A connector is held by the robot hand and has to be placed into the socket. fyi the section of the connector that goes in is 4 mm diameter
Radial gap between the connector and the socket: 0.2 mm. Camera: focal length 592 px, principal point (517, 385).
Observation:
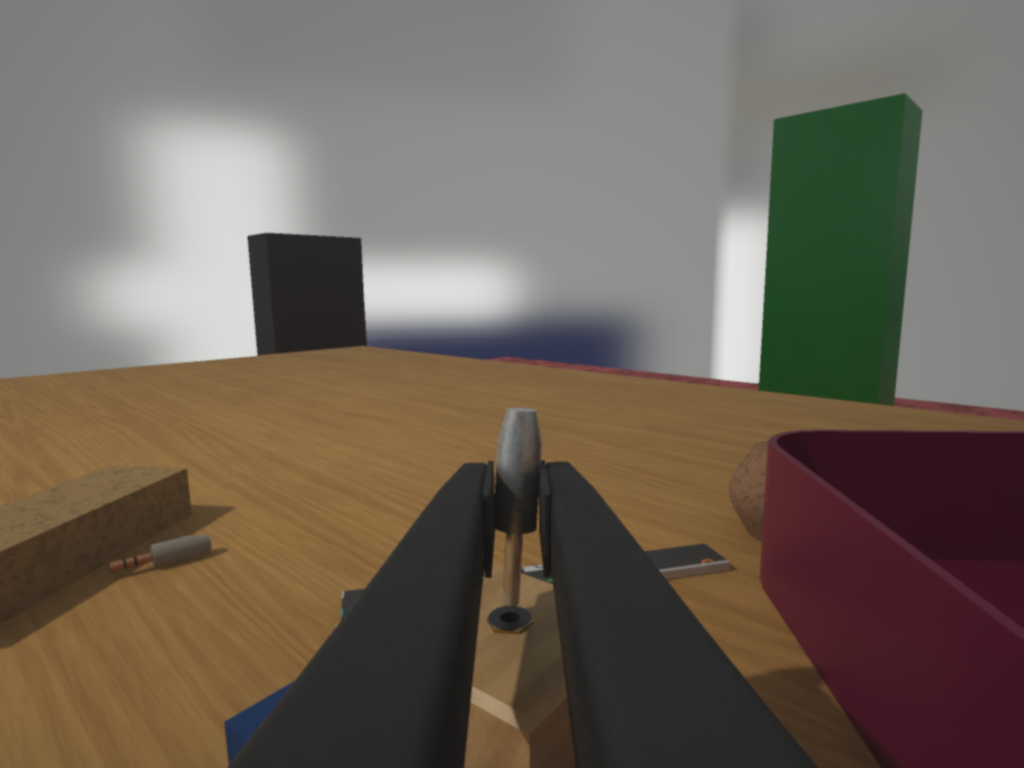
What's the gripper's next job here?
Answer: Swing the connector's rear end 4° left and 5° towards the camera, pivoting on its lower end. Move the connector 2.5 mm towards the camera. Then push it straight in.
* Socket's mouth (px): (509, 617)
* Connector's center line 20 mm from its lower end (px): (515, 518)
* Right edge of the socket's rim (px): (519, 617)
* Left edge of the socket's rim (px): (500, 617)
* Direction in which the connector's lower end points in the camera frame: [-0.06, 0.99, 0.08]
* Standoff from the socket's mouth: 1.6 mm
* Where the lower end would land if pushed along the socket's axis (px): (510, 611)
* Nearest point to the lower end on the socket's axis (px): (509, 610)
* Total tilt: 6°
